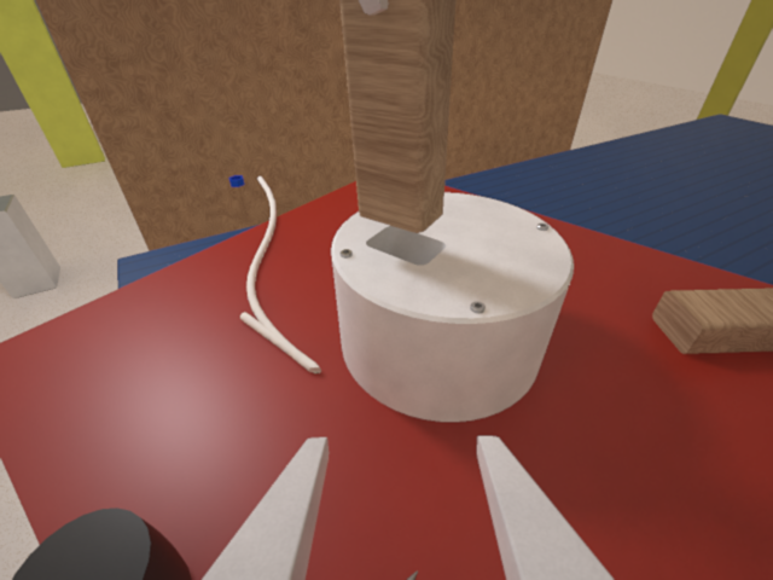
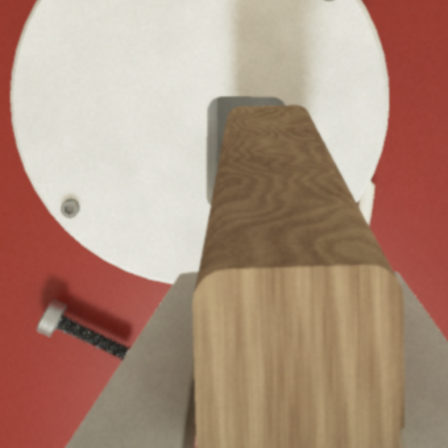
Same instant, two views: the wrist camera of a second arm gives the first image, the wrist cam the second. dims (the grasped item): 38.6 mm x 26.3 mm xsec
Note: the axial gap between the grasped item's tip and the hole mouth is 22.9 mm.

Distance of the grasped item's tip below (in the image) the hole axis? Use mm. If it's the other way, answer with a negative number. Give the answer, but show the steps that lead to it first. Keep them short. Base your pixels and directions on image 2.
Tip at (269,166), hole at (246,153)
Gap along the axis ≈ 22.9 mm
Pushed straight in, it lands at (269,149)
Its miss has a component of 4.1 px up in the image
Scale that way ≈ 2.8 px/mm
Offset = 4.1 / 2.8 = 1.5 mm
=> -1.5
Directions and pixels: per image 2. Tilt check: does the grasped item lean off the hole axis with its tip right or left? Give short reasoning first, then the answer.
Tip at (269,166)
50 mm back along its center line: (276,223)
If it were straight, that would be at (270,219)
The difference has a component of 6.0 px right
At about 4.26 px/mm, that's 6.0 / 4.26 = 1.4 mm
Its back end leans asin(1.4 / 50) = 2° that way, so its tip points left
=> left
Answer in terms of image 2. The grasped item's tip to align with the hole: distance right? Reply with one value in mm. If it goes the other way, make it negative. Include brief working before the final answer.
Tip at (269,166), hole at (246,153)
Gap along the axis ≈ 22.9 mm
Pushed straight in, it lands at (269,149)
Its miss has a component of 22.4 px right
Scale that way ≈ 2.83 px/mm
Offset = 22.4 / 2.83 = 7.9 mm
=> -7.9
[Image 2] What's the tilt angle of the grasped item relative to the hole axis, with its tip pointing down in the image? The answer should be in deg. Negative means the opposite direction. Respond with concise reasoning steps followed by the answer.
Tip at (269,166)
50 mm back along its center line: (276,223)
If it were straight, that would be at (270,219)
The difference has a component of 3.9 px down in the image
At about 4.2 px/mm, that's 3.9 / 4.2 = 0.9 mm
Its back end leans asin(0.9 / 50) = 1° that way, so its tip points up in the image
=> -1
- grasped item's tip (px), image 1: (400,213)
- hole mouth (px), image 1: (405,244)
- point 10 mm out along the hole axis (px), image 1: (406,228)
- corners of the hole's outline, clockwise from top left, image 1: (361,244), (390,224), (449,244), (423,267)
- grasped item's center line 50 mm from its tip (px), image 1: (399,110)
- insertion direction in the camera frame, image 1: [0.01, 0.79, 0.62]
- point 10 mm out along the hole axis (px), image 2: (245,160)
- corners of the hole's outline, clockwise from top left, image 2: (206,95), (288,97), (286,211), (205,210)
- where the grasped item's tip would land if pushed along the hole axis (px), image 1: (400,251)
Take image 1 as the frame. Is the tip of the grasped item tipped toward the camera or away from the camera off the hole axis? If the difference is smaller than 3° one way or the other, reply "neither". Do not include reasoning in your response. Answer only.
neither
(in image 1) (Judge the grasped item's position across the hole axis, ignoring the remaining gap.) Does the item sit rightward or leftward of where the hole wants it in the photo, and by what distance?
Leftward, 3.0 mm
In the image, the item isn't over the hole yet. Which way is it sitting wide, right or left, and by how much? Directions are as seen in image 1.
Left, 3.0 mm
